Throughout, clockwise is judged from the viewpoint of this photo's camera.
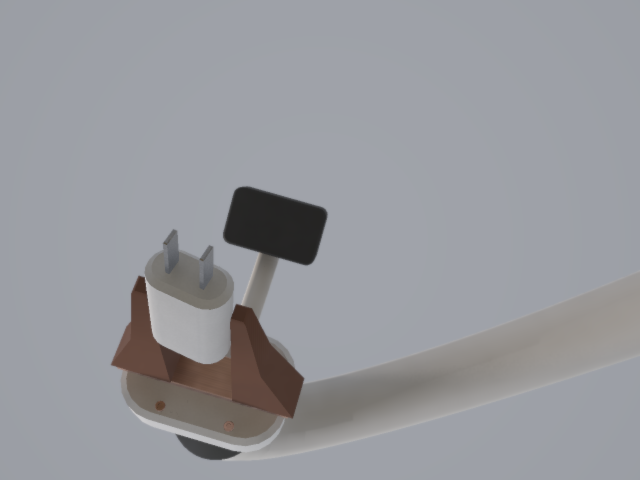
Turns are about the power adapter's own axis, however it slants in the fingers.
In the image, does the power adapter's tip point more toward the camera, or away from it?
toward

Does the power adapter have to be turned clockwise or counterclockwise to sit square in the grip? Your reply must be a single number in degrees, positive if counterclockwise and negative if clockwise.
10
